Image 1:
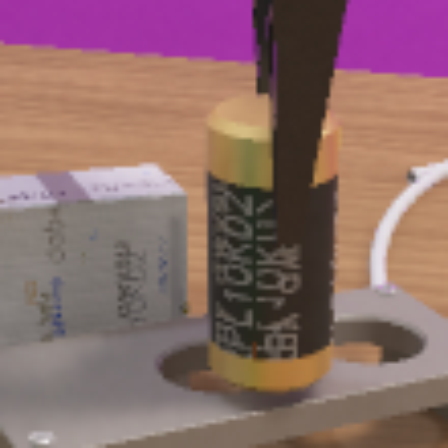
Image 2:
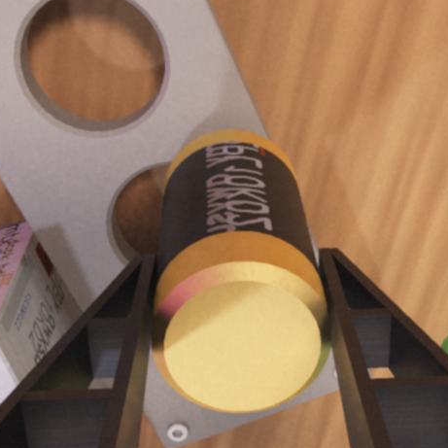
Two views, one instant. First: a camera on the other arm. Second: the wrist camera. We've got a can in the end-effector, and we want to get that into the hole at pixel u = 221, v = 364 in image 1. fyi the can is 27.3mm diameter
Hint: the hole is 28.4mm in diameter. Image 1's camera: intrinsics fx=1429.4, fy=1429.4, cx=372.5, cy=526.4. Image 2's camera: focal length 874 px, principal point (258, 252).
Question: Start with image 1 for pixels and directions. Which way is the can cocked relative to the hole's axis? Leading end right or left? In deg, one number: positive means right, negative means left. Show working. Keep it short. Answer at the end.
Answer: Leading end at (270, 369)
30 mm back along its center line: (271, 242)
If it were straight, that would be at (273, 241)
The difference has a component of 1.6 px left
At about 4.7 px/mm, that's 1.6 / 4.7 = 0.3 mm
Its tail end leans asin(0.3 / 30) = 1° that way, so its leading end points right
=> 1
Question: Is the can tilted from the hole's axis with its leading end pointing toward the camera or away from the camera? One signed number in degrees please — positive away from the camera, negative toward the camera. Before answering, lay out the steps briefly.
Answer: If it were straight, the can would be seen about 65° from end-on
It's seen about 64° from end-on
Its tail end leans 65 - 64 = 1° toward the camera, so its leading end points away from the camera
=> 1
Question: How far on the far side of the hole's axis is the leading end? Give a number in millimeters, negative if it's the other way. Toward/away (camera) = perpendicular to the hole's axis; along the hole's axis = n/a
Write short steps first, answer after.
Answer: Image 1: leading end at (270, 369), hole at (221, 364)
Image 2: leading end at (230, 188), hole at (177, 226)
Let g be the gap along the axis, d the offset away from image 1's camera, and s the offset to the right in image 1
s ≈ 11.3 mm
In image 1 it looks -1.0 mm out along the axis: 0.91 g + 0.42 d - 0.01 s = -1.0
In image 2 it looks 10.2 mm across the axis (right is positive): -1.0 d - 0.08 s = 10.2
Solving: g = 4.2 mm, d = -11.1 mm
=> -11.1
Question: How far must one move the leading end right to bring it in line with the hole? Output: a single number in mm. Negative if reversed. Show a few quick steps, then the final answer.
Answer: Leading end at (270, 369), hole at (221, 364)
Gap along the axis ≈ 4.1 mm
Pushed straight in, it lands at (270, 386)
Its miss has a component of 49.6 px right
Scale that way ≈ 4.39 px/mm
Offset = 49.6 / 4.39 = 11.3 mm
=> -11.3
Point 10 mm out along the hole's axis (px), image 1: (221, 324)
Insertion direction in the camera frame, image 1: [-0.05, 0.86, 0.51]
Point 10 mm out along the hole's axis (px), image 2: (174, 248)
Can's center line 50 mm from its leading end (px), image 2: (240, 319)
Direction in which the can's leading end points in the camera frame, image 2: [-0.06, -0.47, 0.88]
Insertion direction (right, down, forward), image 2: [-0.04, -0.46, 0.89]
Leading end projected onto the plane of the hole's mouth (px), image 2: (230, 180)
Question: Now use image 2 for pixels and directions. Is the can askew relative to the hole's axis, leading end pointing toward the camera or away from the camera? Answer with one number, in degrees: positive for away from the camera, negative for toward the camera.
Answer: -1
